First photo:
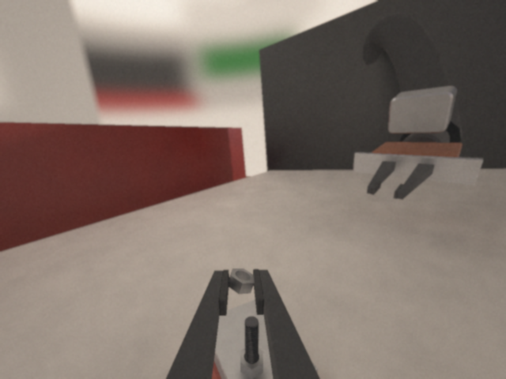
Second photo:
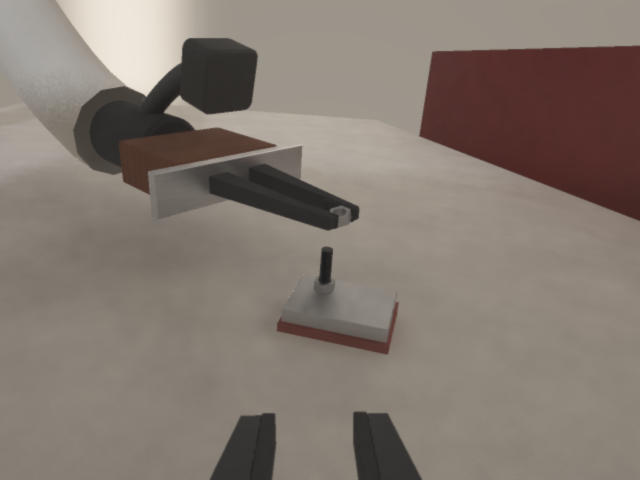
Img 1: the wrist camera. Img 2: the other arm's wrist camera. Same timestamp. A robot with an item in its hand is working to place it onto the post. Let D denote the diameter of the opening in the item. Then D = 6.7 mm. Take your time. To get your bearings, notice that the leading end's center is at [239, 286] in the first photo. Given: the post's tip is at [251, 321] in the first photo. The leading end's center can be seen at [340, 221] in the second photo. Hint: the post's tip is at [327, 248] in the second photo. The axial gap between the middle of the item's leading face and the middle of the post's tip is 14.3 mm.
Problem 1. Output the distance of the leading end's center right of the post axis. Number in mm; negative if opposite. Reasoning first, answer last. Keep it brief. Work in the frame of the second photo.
Leading end at [340, 221], post at [327, 248]
Gap along the axis ≈ 14.3 mm
Pushed straight on, it lands at [338, 247]
Its miss has a component of 10.7 px right
Scale that way ≈ 2.05 px/mm
Offset = 10.7 / 2.05 = 5.2 mm
Answer: 5.2
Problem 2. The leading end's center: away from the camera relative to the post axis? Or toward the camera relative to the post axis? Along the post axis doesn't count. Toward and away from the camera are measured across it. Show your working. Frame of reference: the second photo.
The second photo: leading end at [340, 221], post at [327, 248]
The first photo: leading end at [239, 286], post at [251, 321]
Let g be the gap along the axis, d the offset away from the second photo's camera, and s the offset to the right in the second photo
s ≈ 5.2 mm
In the second photo it looks 13.8 mm out along the axis: 0.9 g + 0.43 d - 0.01 s = 13.8
In the first photo it looks 12.3 mm out along the axis: 0.74 g - 0.44 d + 0.51 s = 12.3
Solving: g = 14.3 mm, d = 2.2 mm
Answer: Away
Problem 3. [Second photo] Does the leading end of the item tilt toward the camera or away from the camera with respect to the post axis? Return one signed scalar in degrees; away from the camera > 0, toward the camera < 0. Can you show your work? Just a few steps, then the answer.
If it were straight, the item would be seen about 68° from end-on
It's seen about 54° from end-on
Its tail end leans 68 - 54 = 14° toward the camera, so its leading end points away from the camera
Answer: 14
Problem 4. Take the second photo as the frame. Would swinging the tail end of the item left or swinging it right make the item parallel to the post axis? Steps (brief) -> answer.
Leading end at [340, 221]
10 mm back along its center line: [338, 203]
If it were straight, that would be at [342, 201]
The difference has a component of 4.1 px left
At about 2.14 px/mm, that's 4.1 / 2.14 = 1.9 mm
Its tail end leans asin(1.9 / 10) = 11° that way, so its leading end points right
Answer: Right
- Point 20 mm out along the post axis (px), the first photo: [251, 277]
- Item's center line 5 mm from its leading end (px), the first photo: [243, 275]
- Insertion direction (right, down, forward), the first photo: [0.01, 0.98, 0.19]
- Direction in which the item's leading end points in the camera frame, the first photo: [-0.30, 0.94, 0.18]
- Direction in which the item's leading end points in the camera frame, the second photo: [0.14, 0.77, 0.62]
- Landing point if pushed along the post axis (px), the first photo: [239, 316]
